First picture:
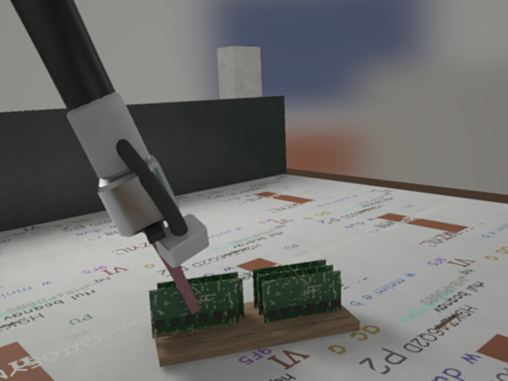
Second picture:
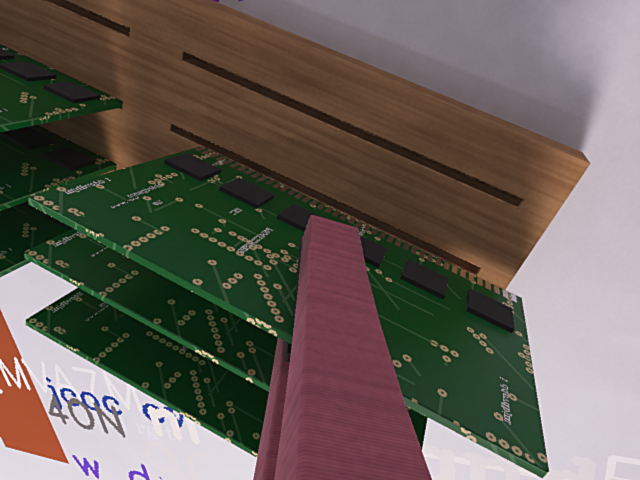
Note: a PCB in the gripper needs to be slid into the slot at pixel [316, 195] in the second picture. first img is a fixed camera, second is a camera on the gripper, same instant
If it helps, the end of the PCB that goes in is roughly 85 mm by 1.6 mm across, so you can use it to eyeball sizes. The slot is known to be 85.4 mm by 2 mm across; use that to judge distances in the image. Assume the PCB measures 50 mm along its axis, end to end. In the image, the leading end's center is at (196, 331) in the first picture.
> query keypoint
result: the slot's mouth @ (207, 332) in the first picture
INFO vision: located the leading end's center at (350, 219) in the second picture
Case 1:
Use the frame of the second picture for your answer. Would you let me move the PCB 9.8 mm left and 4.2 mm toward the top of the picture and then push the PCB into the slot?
Not yet. Tilt the PCB's back end 3.3° toward the bottom of the picture, pivoting on its leading end. Then make that move, and push it straight in.
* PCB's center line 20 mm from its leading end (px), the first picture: (195, 312)
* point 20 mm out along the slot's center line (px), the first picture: (206, 313)
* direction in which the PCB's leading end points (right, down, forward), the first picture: [0.02, 0.97, 0.25]
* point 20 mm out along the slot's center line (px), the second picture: (283, 225)
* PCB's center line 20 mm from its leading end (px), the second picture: (324, 249)
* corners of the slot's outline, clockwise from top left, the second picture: (176, 126), (473, 264), (469, 271), (175, 133)
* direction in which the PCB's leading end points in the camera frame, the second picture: [0.32, -0.34, 0.88]
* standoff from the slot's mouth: 2.6 mm
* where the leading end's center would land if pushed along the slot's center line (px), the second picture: (353, 216)
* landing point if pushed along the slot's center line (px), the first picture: (196, 333)
